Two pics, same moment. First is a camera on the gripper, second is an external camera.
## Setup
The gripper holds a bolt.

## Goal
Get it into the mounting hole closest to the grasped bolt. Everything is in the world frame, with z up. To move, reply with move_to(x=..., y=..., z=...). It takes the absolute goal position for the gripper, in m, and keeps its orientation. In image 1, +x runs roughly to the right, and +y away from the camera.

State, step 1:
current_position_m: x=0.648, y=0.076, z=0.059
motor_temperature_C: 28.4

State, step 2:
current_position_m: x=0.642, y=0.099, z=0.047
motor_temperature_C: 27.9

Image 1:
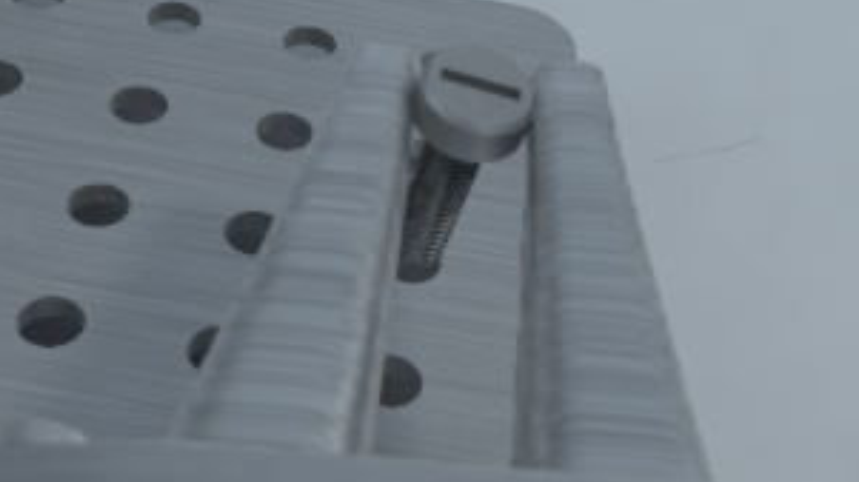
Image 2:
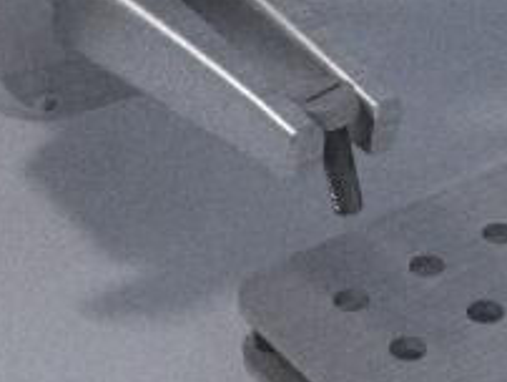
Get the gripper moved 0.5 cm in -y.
move_to(x=0.642, y=0.094, z=0.047)

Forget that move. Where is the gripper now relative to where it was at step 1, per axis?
x=-0.006, y=0.023, z=-0.012

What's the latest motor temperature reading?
27.9 C

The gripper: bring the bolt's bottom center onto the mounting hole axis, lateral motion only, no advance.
move_to(x=0.642, y=0.099, z=0.047)
